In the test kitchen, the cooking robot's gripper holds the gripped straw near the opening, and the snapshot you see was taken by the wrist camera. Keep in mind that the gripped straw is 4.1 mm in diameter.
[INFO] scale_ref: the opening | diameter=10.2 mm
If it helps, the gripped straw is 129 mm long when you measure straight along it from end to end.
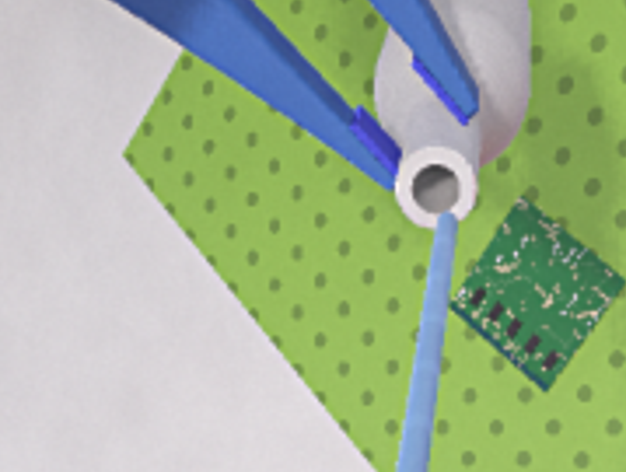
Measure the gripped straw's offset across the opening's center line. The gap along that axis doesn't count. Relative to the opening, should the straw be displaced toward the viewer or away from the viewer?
Away from the viewer
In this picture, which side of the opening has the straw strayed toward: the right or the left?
It has strayed toward the right.
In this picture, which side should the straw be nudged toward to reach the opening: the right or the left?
It should be nudged toward the left.
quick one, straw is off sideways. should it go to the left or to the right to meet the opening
to the left
